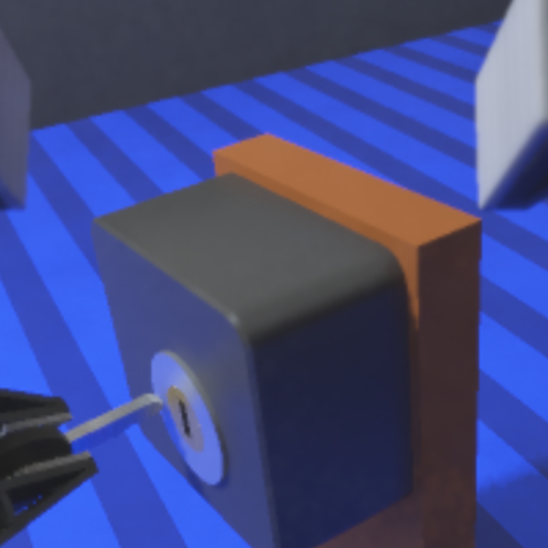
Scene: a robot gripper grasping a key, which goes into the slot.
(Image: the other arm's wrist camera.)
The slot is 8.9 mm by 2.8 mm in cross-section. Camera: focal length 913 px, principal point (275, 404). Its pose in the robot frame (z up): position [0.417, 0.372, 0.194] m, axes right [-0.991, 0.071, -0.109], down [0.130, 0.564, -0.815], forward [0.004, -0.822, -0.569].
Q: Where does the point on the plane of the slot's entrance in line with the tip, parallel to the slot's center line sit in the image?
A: (161, 401)
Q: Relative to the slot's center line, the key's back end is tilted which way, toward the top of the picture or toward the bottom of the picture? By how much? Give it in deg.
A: down, 2°
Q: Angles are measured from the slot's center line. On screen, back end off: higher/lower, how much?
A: Lower, 2°
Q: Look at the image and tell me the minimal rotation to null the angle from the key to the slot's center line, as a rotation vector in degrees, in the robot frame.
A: [-1, 1, -6]
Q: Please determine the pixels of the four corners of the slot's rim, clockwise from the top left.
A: (178, 397), (184, 404), (192, 440), (185, 434)
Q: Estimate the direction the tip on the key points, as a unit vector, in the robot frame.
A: [-0.82, -0.57, -0.02]
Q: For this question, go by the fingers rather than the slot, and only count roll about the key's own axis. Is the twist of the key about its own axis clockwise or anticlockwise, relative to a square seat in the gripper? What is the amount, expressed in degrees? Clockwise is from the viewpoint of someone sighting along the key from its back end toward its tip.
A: Hard to tell from this view: somewhere between 7° anticlockwise and 39° anticlockwise. A closer look or another angle would help.
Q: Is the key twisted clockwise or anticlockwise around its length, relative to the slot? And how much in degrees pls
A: Can't tell exactly from this view: somewhere between 38° clockwise and 6° clockwise. A closer look or another angle would help.
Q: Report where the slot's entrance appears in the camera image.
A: (185, 419)
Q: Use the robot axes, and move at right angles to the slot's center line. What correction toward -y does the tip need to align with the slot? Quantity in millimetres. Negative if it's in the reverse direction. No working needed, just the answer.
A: -9.7
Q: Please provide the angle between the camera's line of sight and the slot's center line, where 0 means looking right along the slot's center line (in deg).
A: 72°
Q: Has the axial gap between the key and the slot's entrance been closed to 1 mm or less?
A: yes
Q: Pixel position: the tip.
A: (159, 402)
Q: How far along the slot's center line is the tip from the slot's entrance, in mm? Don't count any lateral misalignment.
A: 0.3 mm
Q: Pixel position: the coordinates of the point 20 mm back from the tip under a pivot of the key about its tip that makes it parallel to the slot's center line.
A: (70, 441)
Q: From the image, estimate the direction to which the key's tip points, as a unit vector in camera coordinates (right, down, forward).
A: [0.77, -0.41, 0.48]
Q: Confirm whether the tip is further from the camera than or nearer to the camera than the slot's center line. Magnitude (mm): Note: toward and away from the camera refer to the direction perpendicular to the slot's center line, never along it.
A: further, 10.0 mm
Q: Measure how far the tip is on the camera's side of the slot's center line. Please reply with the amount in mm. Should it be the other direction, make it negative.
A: -10.0
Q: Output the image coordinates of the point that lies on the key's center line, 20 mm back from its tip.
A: (74, 444)
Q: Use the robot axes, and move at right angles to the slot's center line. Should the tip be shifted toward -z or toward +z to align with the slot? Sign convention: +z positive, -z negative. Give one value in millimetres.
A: 1.6
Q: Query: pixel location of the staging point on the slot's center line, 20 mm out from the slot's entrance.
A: (92, 461)
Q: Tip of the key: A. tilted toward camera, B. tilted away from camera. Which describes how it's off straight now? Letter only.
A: B
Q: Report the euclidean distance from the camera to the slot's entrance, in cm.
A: 18.0 cm
